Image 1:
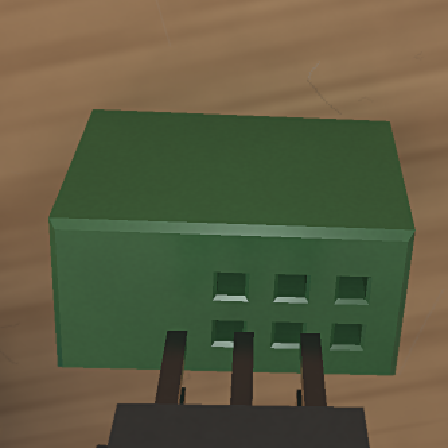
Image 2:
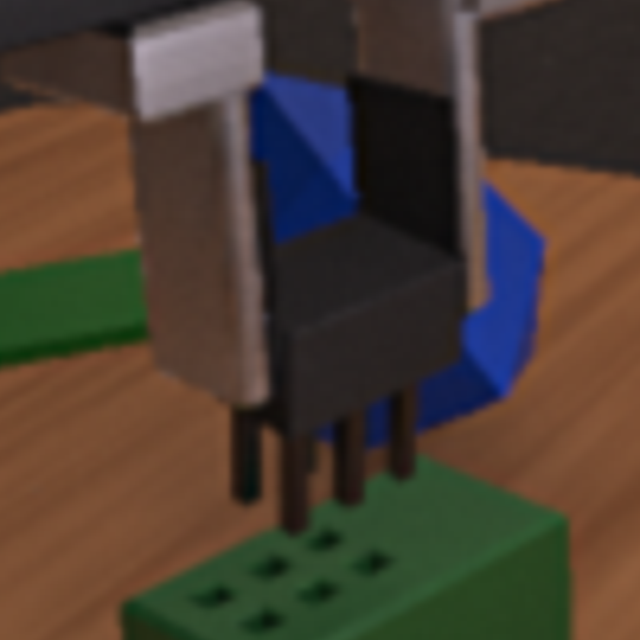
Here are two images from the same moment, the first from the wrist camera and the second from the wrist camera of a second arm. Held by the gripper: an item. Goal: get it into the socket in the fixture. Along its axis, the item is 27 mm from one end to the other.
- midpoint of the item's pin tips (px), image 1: x=242, y=368
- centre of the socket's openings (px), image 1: x=290, y=312
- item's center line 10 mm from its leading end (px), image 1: x=239, y=435
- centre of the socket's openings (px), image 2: x=292, y=578
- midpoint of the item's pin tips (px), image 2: x=324, y=486
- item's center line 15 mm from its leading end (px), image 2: x=325, y=369
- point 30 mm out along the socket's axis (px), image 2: x=270, y=329
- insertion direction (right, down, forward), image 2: [0.05, 0.95, 0.32]
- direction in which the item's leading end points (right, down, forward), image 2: [-0.03, 0.91, 0.41]
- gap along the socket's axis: 9 mm
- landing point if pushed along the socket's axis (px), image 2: x=329, y=556
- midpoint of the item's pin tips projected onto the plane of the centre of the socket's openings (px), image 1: x=245, y=313
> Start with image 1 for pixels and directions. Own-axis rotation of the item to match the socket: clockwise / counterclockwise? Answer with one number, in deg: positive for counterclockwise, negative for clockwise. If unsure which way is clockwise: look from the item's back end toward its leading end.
0
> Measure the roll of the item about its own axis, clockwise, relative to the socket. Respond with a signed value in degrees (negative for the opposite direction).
0
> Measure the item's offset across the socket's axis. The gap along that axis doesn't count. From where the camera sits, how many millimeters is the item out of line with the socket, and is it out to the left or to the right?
6 mm, to the left
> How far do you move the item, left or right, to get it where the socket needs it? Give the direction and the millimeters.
6 mm right
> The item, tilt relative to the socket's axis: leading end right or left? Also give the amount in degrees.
1 degree left
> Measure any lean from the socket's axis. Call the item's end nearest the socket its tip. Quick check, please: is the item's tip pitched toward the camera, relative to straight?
No
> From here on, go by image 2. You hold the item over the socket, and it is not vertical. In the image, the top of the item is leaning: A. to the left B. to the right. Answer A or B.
B
